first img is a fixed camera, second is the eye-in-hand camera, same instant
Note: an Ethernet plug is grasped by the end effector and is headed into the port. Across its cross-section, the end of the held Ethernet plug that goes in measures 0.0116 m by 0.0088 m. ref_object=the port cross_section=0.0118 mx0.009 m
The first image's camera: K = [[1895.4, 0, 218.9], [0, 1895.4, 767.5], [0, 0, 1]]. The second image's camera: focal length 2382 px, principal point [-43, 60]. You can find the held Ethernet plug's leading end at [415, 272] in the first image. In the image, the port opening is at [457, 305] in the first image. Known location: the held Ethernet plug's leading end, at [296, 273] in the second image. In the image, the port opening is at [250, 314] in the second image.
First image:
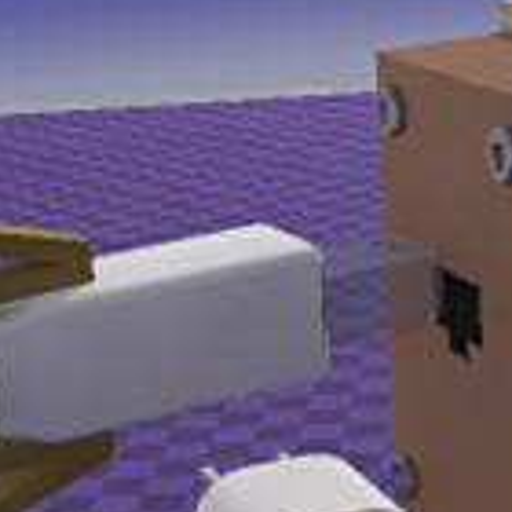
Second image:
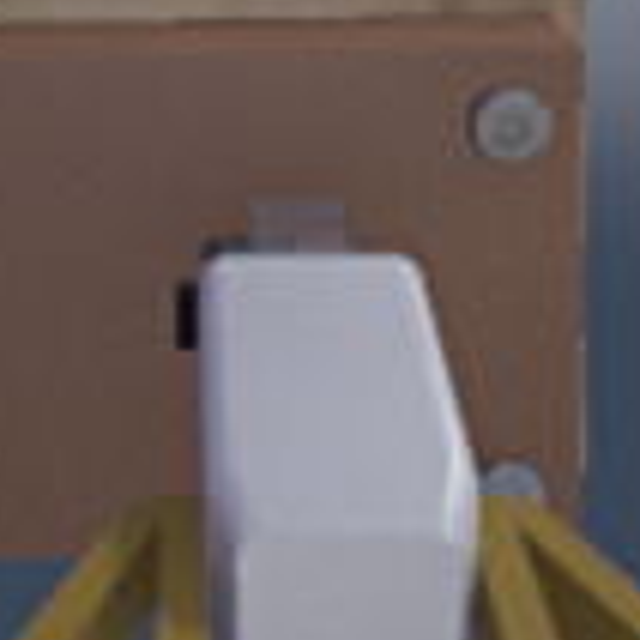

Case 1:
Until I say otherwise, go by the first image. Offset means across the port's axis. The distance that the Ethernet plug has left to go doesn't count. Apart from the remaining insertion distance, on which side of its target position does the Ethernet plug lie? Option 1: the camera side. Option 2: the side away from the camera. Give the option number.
2
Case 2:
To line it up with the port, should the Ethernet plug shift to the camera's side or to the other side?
the camera's side
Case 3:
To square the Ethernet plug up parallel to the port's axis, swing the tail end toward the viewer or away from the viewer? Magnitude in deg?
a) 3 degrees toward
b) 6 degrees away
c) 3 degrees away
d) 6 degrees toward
b
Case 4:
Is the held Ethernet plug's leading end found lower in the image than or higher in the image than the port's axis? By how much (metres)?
Higher, 0.0043 m
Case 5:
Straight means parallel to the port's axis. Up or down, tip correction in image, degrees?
Down 2°
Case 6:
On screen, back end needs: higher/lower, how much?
Higher, 2°
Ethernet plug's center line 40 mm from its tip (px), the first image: [80, 348]
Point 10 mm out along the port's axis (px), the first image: [373, 321]
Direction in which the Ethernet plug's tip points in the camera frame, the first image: [0.90, -0.28, 0.34]
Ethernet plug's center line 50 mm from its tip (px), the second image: [345, 616]
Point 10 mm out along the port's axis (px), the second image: [255, 353]
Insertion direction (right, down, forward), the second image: [0.09, -0.17, 0.98]
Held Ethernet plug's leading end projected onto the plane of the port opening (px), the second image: [294, 262]
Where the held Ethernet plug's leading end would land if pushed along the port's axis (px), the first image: [441, 267]
